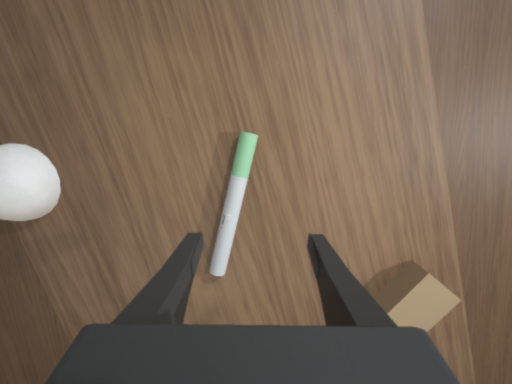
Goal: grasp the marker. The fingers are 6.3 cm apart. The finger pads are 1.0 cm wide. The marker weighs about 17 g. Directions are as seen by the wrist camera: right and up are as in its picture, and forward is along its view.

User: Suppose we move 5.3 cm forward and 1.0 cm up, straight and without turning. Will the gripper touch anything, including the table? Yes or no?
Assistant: No

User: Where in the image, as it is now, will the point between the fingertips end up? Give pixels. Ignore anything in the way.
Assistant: (255, 214)

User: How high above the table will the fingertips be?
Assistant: 4.4 cm

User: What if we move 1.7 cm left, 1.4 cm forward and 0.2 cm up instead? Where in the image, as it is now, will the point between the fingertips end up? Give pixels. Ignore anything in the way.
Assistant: (229, 232)

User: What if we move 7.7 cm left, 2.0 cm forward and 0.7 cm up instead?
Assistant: (142, 223)

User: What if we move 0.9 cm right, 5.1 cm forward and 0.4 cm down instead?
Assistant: (266, 232)

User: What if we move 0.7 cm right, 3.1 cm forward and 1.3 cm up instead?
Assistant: (264, 213)
